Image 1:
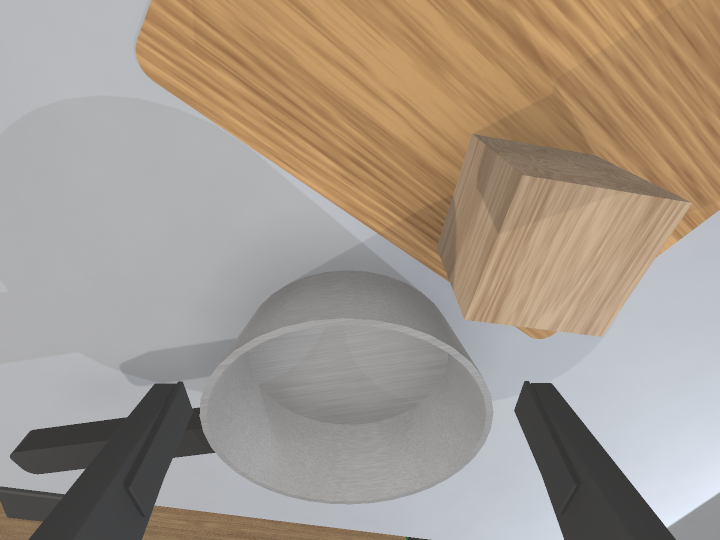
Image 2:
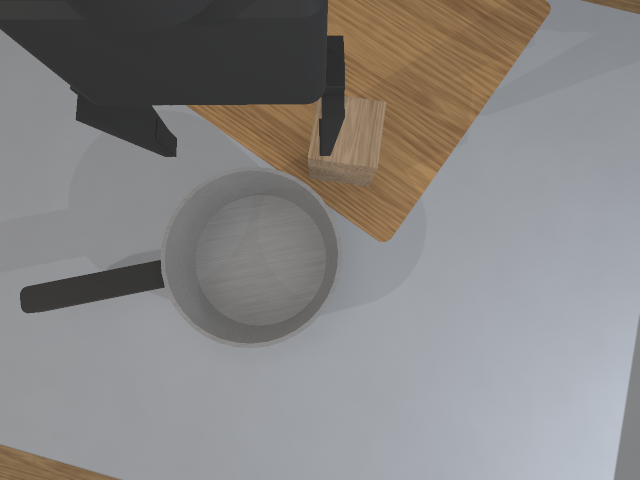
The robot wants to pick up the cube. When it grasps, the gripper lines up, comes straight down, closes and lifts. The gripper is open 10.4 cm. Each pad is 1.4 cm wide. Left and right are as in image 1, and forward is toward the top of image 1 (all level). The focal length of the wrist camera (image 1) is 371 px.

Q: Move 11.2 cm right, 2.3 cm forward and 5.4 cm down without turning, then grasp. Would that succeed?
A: No.
